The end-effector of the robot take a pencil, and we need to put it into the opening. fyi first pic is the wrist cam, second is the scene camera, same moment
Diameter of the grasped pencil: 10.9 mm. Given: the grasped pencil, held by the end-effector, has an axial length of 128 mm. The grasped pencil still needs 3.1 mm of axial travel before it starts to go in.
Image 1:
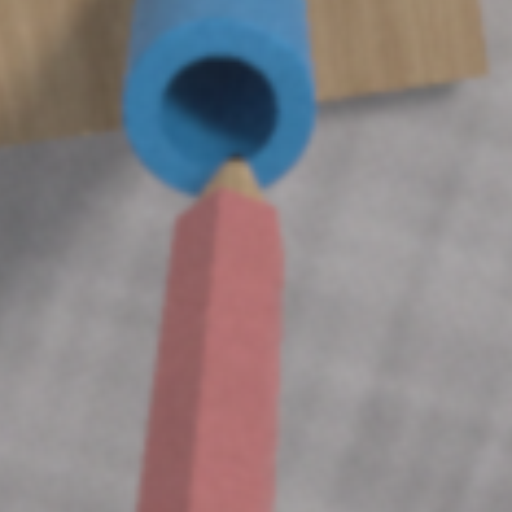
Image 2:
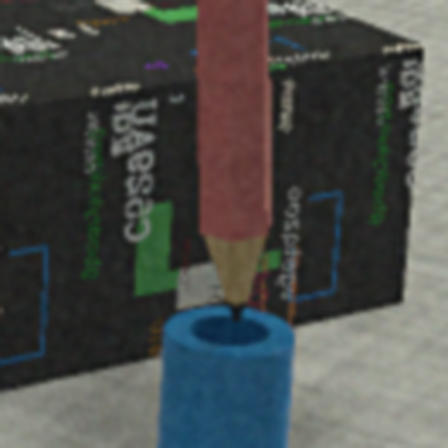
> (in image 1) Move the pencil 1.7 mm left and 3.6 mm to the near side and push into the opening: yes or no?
No. Tilt the pencil's rear end 3 deg right and 6 deg to the near side, pivoting on its leading end. Then make that move, and push it straight in.
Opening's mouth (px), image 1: [219, 111]
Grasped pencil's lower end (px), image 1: [236, 157]
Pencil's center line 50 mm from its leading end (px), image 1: [209, 476]
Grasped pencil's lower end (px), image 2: [236, 321]
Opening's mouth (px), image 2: [229, 330]
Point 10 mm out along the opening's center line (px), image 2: [233, 266]
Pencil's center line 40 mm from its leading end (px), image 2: [233, 62]
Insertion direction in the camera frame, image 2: [-0.06, 0.96, 0.29]
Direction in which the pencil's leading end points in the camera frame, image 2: [0.02, 0.93, 0.38]
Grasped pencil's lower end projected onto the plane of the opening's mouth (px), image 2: [235, 341]
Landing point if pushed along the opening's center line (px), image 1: [236, 144]

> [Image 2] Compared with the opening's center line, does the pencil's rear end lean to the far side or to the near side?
Near side
